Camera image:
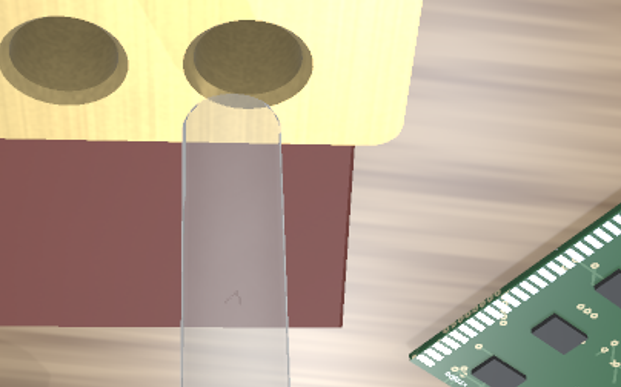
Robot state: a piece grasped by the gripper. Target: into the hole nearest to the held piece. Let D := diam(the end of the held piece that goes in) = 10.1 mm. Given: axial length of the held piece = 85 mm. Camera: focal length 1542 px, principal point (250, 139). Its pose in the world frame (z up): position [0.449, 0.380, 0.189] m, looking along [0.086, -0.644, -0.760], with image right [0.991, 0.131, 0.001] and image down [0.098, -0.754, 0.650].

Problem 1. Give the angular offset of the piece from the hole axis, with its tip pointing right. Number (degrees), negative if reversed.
-1
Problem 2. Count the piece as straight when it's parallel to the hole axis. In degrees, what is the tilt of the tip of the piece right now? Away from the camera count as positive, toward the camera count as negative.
-5°
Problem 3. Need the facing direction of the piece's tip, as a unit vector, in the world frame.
[-0.05, 0.24, -0.97]
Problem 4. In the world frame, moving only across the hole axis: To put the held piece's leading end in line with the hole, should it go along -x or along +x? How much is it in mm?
1.4 mm +x
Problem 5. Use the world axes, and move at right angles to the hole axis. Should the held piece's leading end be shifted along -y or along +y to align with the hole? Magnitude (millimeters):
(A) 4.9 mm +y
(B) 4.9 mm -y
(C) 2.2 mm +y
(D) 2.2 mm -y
C
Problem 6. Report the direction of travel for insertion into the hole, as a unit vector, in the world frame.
[-0.02, 0.16, -0.99]
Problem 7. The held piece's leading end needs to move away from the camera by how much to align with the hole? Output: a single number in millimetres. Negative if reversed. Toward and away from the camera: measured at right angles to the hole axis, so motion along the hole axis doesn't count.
-2.0
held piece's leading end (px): (231, 120)
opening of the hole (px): (247, 65)
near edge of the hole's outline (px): (248, 27)
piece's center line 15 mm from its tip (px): (233, 245)
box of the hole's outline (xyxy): [193, 27, 302, 101]
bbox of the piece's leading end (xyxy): [187, 93, 275, 145]
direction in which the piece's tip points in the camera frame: [-0.02, -0.82, 0.58]
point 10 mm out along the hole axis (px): (247, 139)
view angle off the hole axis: 47 degrees
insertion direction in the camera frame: [0.00, -0.76, 0.65]
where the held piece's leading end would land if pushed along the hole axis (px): (232, 78)
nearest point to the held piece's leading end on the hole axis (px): (247, 107)
